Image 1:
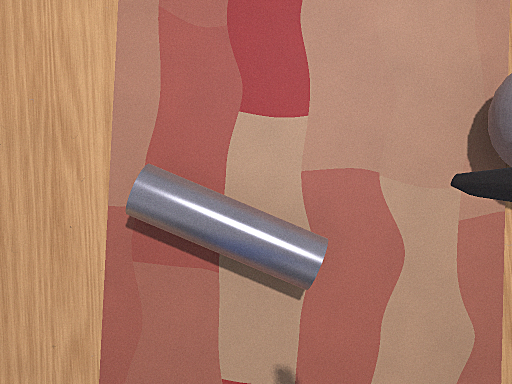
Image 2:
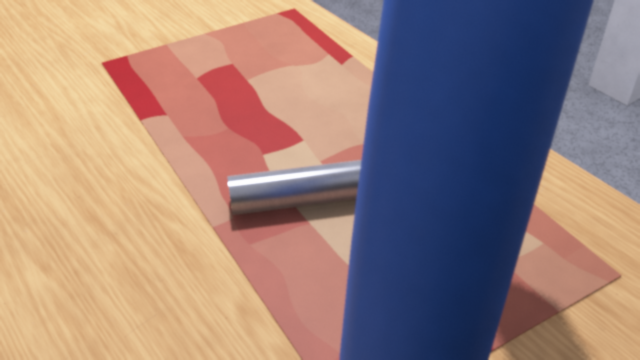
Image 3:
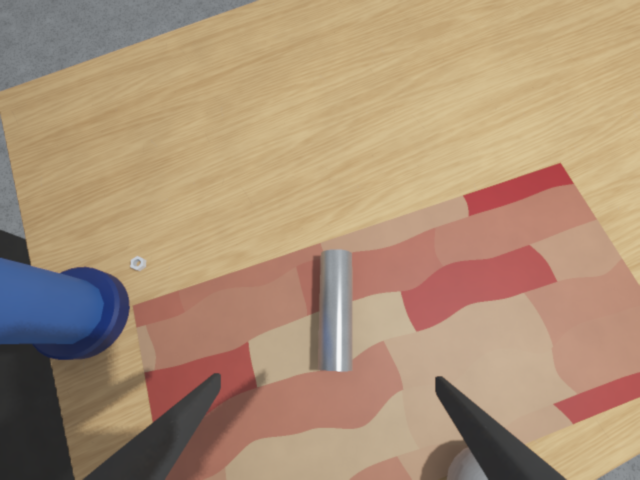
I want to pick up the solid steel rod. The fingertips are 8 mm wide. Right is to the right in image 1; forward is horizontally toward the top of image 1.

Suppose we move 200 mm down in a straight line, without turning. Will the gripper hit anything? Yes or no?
No
